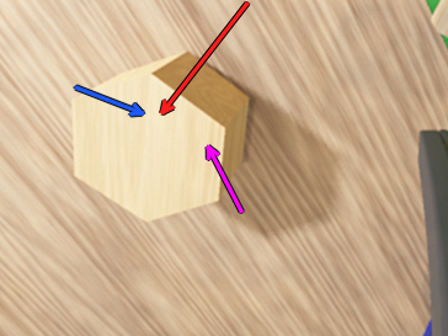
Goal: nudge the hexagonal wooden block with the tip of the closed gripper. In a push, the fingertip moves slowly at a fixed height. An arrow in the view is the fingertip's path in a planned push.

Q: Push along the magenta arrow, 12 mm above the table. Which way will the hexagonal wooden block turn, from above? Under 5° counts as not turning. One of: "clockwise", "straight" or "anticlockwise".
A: anticlockwise
